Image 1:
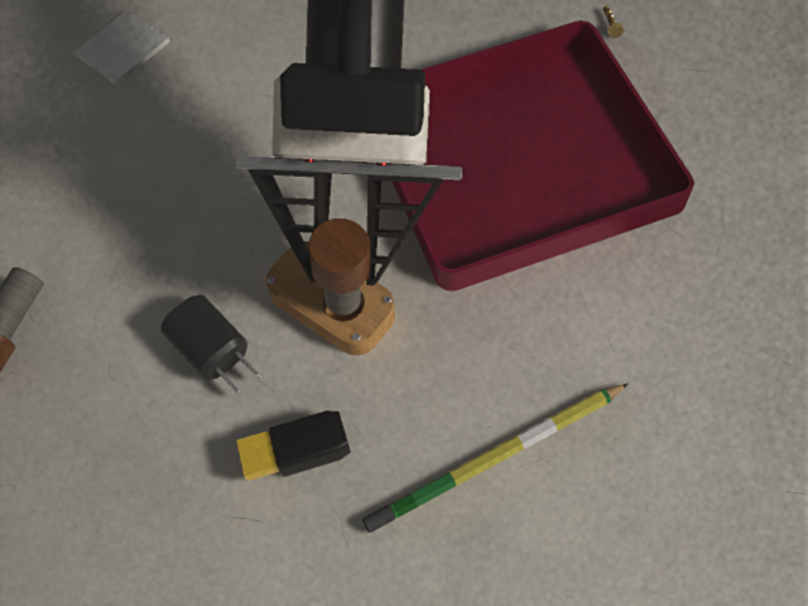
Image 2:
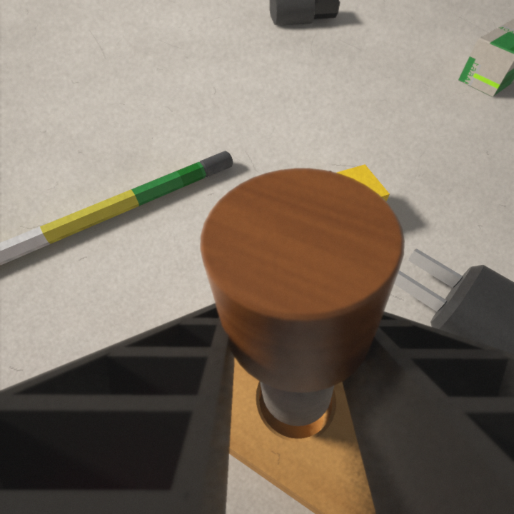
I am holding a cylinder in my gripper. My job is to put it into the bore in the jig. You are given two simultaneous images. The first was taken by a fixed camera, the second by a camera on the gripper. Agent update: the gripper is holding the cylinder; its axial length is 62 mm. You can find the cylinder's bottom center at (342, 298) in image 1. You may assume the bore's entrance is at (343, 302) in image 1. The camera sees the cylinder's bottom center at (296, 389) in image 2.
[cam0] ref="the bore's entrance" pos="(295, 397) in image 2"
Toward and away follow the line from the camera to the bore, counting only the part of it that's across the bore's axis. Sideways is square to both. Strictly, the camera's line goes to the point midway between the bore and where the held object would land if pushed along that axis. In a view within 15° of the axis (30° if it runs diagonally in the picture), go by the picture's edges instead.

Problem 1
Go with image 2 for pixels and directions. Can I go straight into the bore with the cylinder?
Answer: No. Swing the cylinder's back end 7° right, pivoting on its bottom. Then guide it straight in.
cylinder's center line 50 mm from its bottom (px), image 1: (340, 256)
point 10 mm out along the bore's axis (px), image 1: (341, 293)
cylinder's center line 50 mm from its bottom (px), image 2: (298, 280)
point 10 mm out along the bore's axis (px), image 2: (300, 387)
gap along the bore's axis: 5.7 mm
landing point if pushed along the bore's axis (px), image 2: (294, 395)
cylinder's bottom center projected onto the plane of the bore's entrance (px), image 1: (344, 303)

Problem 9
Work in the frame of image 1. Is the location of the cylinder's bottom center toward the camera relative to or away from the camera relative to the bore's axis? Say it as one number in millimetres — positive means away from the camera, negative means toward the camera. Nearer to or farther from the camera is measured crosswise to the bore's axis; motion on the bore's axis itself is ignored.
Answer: -0.8

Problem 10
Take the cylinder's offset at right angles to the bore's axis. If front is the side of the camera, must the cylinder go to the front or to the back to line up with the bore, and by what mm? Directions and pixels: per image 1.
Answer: To the back, 0.8 mm.
